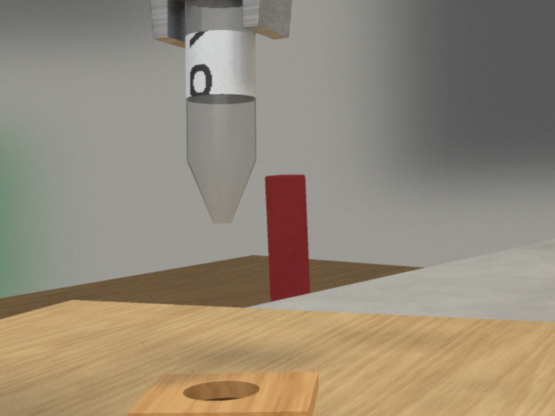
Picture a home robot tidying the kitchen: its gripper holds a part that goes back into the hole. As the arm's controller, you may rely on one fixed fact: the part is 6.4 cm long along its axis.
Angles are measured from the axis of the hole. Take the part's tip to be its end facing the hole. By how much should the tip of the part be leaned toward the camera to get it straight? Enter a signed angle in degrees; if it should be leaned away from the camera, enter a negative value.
-6°
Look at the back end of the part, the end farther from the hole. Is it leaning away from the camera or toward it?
Away
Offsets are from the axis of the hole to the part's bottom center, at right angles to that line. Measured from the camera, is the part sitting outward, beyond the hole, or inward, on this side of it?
Inward
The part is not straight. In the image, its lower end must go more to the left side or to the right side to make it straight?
right
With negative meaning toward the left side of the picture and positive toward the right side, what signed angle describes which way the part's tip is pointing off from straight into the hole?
-2°
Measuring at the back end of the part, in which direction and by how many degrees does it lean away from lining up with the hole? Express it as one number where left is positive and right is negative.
-2°
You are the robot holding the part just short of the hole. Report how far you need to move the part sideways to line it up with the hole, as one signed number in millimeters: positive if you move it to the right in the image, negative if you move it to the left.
-2.5 mm
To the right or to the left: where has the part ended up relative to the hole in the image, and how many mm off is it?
To the right, 2.5 mm
